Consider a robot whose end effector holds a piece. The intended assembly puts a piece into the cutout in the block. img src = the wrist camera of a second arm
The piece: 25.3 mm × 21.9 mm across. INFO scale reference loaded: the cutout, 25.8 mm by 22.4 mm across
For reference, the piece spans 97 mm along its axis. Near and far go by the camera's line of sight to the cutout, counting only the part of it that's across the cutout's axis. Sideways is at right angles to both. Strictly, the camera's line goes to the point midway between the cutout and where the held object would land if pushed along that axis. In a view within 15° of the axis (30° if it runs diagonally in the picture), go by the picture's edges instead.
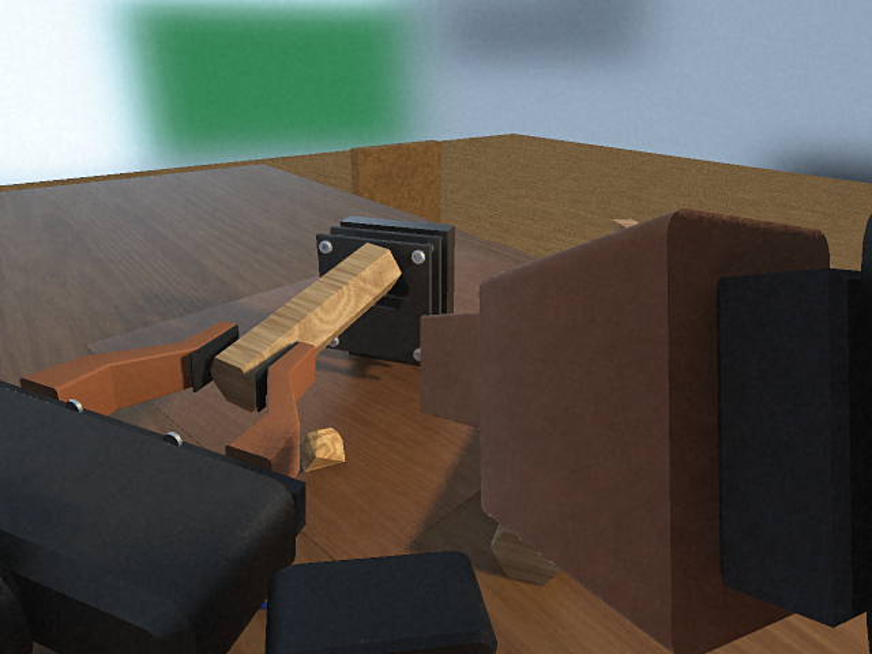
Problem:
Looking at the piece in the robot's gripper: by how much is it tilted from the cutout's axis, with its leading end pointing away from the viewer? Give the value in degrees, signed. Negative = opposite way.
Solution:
-15

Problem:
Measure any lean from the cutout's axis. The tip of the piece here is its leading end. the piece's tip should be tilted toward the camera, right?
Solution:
no

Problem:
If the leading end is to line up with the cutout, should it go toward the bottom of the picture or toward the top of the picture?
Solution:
Down

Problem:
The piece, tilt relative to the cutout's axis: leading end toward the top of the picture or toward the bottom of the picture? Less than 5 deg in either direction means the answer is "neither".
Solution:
neither

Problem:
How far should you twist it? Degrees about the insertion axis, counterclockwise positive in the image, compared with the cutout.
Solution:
+6

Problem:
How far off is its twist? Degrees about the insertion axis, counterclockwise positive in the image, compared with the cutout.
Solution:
-6

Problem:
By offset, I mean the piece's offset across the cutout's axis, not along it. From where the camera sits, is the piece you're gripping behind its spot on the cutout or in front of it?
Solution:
In front

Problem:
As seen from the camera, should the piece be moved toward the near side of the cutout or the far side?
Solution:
far
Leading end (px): (379, 266)
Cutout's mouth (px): (384, 286)
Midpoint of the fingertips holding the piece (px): (267, 350)
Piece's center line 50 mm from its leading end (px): (313, 320)
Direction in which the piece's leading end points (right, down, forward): [0.49, -0.53, 0.70]
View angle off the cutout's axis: 31 deg
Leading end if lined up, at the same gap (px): (381, 290)
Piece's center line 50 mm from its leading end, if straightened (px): (329, 303)
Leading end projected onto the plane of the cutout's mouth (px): (383, 263)
